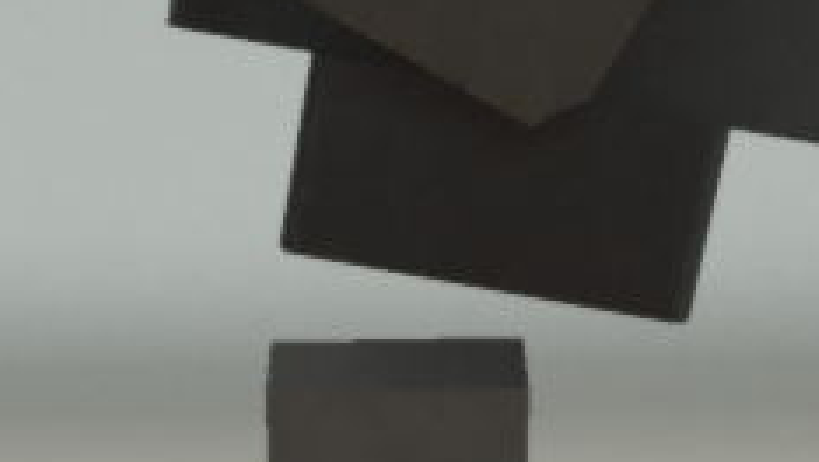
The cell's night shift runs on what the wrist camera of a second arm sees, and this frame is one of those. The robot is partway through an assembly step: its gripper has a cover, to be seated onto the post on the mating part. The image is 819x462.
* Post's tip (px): (397, 364)
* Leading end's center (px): (480, 278)
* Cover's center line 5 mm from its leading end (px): (497, 186)
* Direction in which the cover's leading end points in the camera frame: [-0.17, 0.94, 0.31]
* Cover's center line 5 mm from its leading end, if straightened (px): (480, 189)
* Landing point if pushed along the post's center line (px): (479, 370)
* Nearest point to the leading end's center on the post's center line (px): (396, 272)
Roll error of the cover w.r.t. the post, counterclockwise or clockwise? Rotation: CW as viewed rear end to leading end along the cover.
Clockwise
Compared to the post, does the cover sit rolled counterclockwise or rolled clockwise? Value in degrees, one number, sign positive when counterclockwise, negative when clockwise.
-2
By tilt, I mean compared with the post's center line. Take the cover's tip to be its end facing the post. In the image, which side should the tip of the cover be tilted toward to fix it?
Right
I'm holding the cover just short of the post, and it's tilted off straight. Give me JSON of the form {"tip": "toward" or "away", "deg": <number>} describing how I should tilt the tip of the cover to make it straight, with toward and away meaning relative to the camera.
{"tip": "away", "deg": 14}
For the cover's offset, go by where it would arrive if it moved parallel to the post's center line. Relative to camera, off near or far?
Near
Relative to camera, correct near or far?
Far
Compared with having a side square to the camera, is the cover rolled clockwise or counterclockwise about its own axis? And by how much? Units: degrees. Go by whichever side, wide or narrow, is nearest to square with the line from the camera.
2° counterclockwise
